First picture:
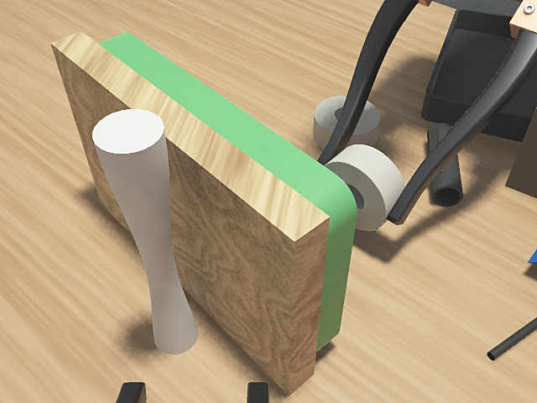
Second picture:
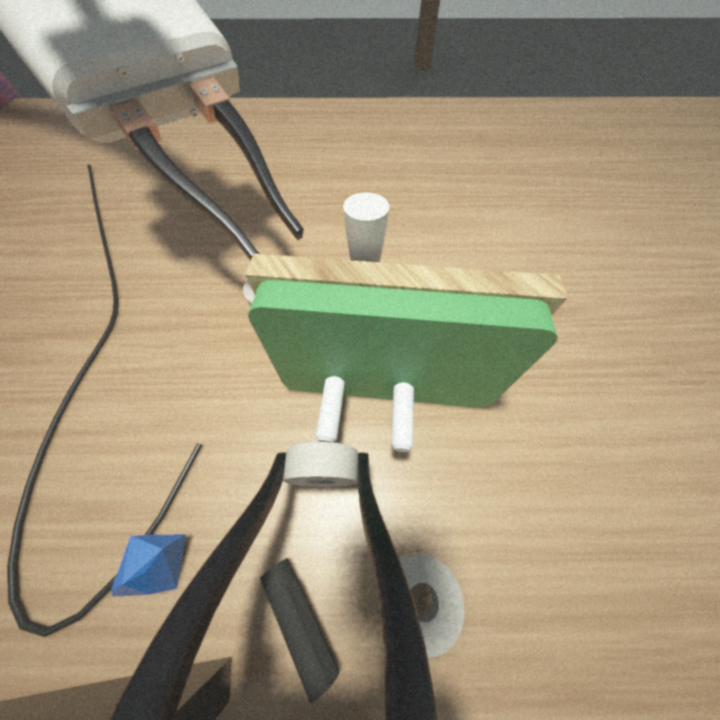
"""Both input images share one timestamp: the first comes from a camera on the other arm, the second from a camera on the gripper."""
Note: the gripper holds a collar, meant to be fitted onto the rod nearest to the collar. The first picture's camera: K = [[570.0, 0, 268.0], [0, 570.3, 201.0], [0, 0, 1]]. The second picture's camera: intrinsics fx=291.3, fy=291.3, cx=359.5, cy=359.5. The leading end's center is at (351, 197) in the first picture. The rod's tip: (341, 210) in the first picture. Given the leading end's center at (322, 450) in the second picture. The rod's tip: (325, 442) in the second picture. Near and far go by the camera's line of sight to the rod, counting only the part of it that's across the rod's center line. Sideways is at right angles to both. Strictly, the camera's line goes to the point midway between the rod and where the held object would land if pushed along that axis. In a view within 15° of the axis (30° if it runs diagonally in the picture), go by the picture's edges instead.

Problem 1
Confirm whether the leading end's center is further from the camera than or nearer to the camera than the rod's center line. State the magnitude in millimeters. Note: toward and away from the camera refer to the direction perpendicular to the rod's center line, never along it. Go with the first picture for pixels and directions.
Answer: 4 mm nearer

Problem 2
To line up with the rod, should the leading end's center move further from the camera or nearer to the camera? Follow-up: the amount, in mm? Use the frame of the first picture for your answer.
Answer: 4 mm further

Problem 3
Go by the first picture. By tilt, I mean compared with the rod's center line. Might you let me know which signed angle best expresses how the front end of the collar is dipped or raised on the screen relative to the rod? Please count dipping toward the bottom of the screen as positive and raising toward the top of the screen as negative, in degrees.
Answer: +5°

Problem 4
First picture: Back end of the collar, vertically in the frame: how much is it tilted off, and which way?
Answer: 5°, up
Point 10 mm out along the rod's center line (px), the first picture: (355, 199)
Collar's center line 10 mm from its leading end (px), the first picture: (363, 185)
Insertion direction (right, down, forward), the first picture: [-0.74, 0.48, -0.46]
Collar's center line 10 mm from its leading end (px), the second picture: (321, 470)
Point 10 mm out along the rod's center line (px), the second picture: (322, 460)
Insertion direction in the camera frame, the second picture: [0.10, -0.86, 0.50]
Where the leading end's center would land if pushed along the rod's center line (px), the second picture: (324, 440)
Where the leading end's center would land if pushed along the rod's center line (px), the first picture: (342, 203)
